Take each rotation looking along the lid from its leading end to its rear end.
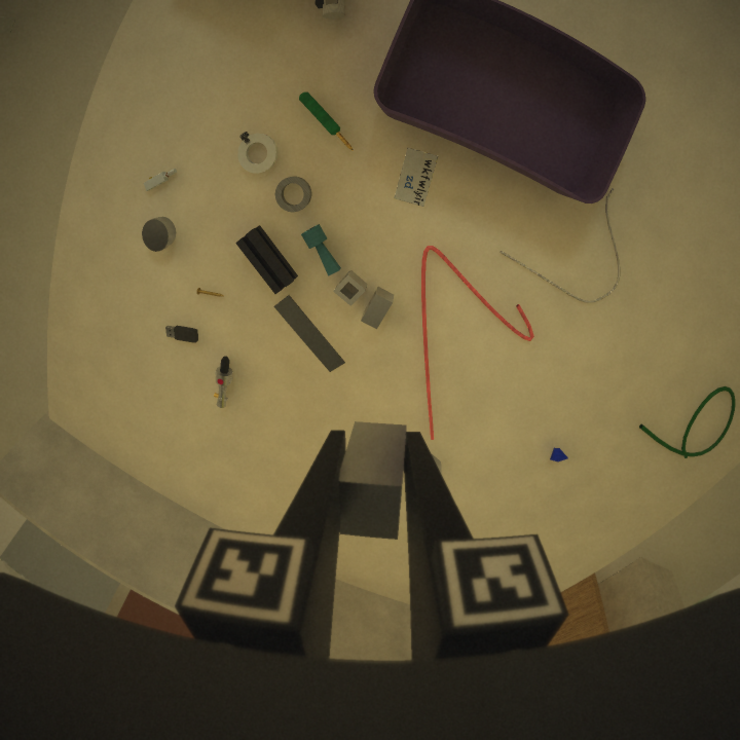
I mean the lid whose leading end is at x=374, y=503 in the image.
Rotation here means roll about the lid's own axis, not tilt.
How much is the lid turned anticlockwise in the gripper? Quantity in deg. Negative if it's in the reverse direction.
6
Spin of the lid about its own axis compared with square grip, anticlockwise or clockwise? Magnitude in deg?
anticlockwise, 6°
